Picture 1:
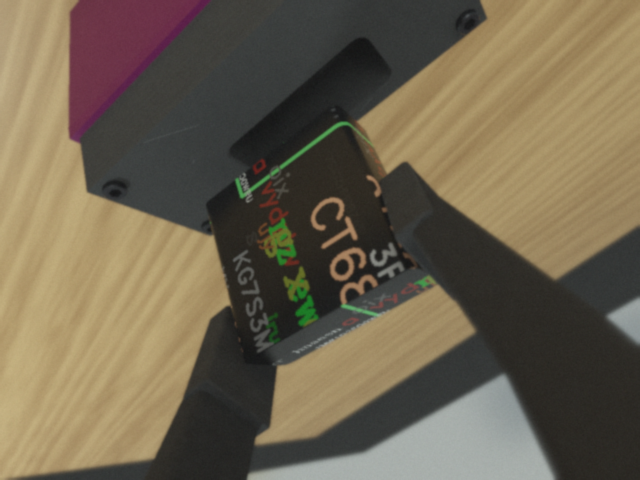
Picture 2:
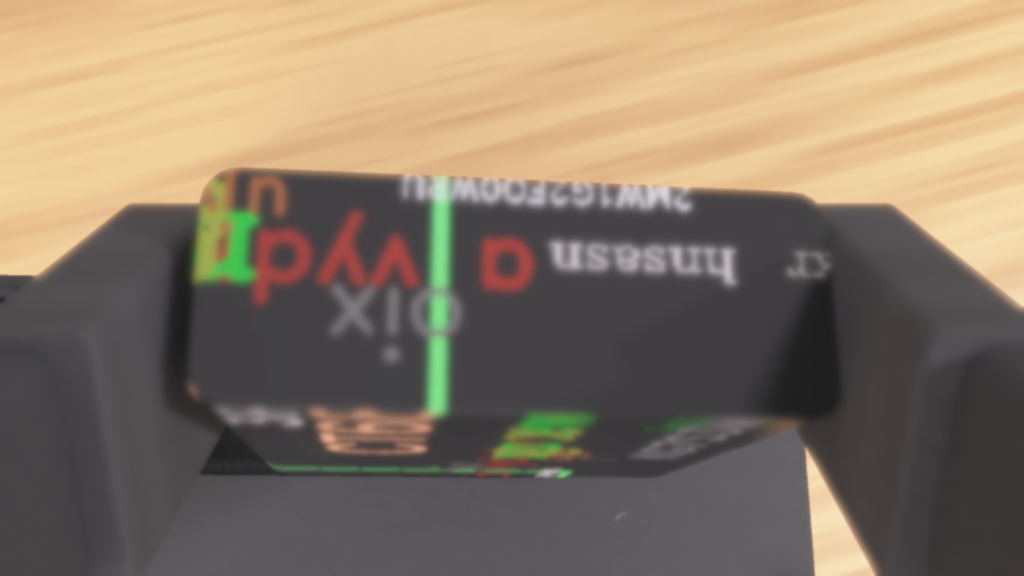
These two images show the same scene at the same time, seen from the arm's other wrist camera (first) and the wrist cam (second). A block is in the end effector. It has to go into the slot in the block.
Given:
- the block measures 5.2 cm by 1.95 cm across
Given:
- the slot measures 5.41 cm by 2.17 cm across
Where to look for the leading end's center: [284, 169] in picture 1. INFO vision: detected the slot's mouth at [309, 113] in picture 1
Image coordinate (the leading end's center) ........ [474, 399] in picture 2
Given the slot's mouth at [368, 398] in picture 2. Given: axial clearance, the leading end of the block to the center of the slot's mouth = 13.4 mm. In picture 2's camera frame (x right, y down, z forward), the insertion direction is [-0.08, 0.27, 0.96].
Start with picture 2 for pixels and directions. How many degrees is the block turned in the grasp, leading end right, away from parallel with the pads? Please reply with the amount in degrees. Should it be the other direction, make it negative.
-7
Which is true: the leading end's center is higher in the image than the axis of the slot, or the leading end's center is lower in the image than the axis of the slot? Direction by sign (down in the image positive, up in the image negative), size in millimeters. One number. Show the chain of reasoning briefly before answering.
Leading end at [474, 399], slot at [368, 398]
Gap along the axis ≈ 13.4 mm
Pushed straight in, it lands at [470, 414]
Its miss has a component of 15.0 px down in the image
Scale that way ≈ 7.04 px/mm
Offset = 15.0 / 7.04 = 2.1 mm
Answer: 2.1
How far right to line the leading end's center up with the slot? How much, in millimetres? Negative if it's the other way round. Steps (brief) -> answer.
Leading end at [474, 399], slot at [368, 398]
Gap along the axis ≈ 13.4 mm
Pushed straight in, it lands at [470, 414]
Its miss has a component of 101.7 px right
Scale that way ≈ 7.11 px/mm
Offset = 101.7 / 7.11 = 14.3 mm
Answer: -14.3
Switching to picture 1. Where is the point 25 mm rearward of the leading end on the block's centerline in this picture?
[309, 237]
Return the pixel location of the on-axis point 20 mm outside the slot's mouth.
[332, 160]
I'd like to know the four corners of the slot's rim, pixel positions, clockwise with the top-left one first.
[224, 152], [362, 31], [395, 74], [267, 177]
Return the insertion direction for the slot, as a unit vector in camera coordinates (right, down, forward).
[-0.34, -0.81, 0.48]
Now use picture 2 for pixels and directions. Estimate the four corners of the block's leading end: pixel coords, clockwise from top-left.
[273, 319], [668, 330], [674, 478], [262, 473]
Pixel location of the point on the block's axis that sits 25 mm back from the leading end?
[493, 359]
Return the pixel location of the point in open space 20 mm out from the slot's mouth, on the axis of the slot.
[359, 371]
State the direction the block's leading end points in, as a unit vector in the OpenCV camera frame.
[-0.12, 0.27, 0.96]
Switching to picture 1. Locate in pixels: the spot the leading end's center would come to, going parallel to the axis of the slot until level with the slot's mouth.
[271, 138]
